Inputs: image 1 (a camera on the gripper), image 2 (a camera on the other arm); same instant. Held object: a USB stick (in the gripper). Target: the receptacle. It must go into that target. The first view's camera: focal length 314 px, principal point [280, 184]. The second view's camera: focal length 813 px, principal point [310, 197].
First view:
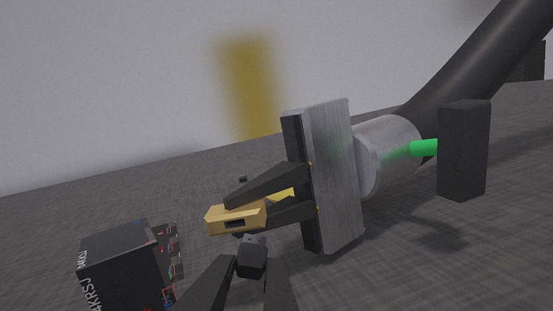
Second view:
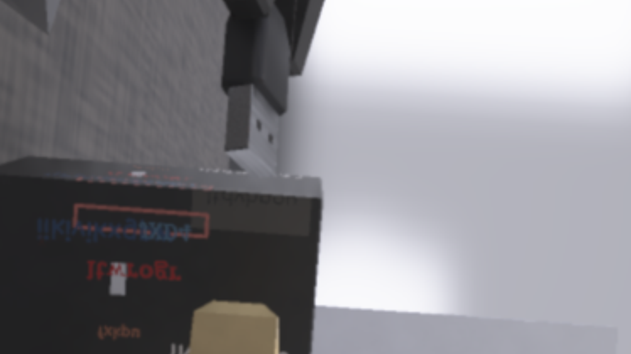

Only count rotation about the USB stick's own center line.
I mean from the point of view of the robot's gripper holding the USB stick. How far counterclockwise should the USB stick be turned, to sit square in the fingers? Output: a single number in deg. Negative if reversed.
+5.9
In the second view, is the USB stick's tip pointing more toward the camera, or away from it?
Toward
